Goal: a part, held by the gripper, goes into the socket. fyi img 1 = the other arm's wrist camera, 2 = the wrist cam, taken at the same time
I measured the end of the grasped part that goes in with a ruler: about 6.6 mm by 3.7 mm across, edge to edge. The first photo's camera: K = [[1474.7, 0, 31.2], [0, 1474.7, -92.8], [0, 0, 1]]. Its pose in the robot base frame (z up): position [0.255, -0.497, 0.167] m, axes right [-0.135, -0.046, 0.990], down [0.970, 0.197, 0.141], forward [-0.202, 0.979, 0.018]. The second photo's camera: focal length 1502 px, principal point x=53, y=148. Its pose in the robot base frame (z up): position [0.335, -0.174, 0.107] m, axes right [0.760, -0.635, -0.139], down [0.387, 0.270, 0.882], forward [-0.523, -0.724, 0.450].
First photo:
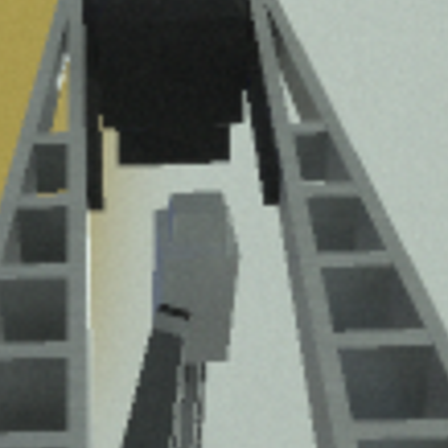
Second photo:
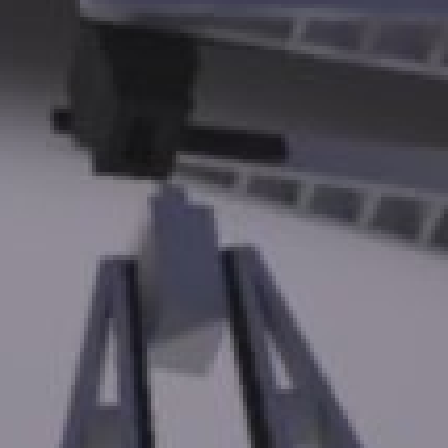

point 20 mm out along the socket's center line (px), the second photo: x=162, y=249

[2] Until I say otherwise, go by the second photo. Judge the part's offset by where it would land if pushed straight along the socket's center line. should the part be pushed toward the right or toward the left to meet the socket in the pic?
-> toward the left

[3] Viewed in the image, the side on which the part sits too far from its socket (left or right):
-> Right
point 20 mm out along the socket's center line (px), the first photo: x=174, y=258
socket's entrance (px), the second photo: x=143, y=142

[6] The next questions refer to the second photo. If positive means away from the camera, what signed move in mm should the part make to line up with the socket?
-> -3.7 mm

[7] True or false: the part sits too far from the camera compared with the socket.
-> True
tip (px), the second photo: x=164, y=204
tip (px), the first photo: x=198, y=202
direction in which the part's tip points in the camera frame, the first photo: [-0.02, -0.82, -0.58]

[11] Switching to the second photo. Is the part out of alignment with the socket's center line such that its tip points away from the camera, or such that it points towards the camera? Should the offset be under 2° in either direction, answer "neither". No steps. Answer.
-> away
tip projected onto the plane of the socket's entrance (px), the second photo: x=156, y=161
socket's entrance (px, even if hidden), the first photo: x=171, y=138

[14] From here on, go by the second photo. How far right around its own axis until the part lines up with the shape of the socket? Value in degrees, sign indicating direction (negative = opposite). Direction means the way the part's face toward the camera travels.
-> -4

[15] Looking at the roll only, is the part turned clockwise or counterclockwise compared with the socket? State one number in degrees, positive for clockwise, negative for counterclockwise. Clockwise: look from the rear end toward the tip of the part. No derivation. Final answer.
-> 4
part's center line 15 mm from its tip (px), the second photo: x=176, y=282
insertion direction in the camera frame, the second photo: [-0.07, -0.63, 0.77]
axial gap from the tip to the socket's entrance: 8.2 mm
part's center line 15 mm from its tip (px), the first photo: x=192, y=285
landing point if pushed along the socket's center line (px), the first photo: x=197, y=151

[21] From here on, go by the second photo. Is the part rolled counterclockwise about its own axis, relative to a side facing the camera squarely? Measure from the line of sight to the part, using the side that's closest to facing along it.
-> no

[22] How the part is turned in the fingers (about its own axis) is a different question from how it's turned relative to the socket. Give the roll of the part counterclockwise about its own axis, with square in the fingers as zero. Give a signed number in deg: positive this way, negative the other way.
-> -21
